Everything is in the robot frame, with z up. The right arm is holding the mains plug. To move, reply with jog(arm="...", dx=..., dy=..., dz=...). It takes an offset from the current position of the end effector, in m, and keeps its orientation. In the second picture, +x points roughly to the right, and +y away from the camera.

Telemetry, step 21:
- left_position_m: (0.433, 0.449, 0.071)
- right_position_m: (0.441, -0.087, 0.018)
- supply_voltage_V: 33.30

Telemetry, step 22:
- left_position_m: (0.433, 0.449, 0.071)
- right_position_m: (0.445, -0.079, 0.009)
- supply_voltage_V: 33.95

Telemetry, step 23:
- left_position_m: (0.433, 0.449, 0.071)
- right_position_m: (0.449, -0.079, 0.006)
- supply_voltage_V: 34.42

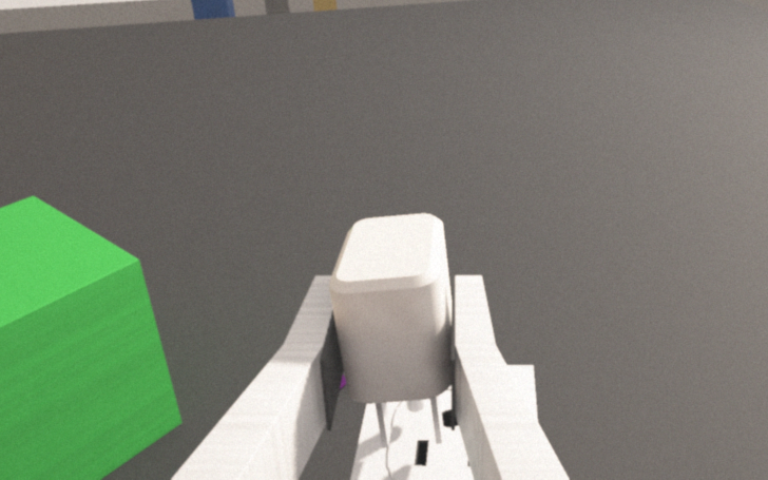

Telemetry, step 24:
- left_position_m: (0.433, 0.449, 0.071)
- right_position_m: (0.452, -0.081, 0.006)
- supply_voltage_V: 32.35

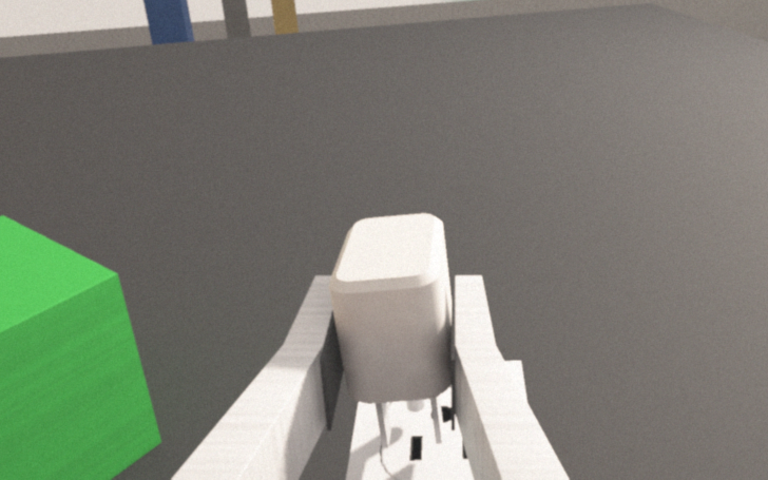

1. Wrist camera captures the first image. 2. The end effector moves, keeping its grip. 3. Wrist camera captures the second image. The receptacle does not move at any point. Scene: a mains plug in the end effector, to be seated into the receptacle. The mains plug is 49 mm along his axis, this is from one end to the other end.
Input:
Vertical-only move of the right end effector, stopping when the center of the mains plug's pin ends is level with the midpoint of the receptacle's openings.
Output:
jog(arm="right", dx=0.000, dy=0.000, dz=-0.004)
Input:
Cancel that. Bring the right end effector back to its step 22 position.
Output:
jog(arm="right", dx=-0.007, dy=0.002, dz=0.003)
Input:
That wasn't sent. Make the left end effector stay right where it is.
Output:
jog(arm="left", dx=0.000, dy=0.000, dz=0.000)
